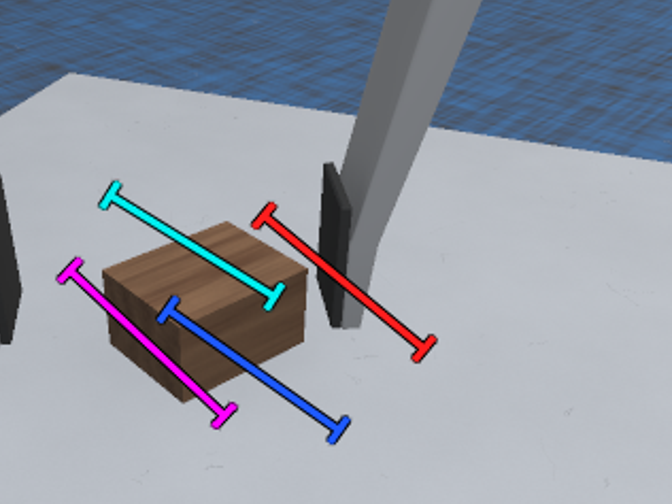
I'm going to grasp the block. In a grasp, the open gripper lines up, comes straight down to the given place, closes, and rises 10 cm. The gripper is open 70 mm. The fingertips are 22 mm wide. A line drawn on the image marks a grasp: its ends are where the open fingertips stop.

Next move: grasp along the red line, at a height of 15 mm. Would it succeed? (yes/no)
no
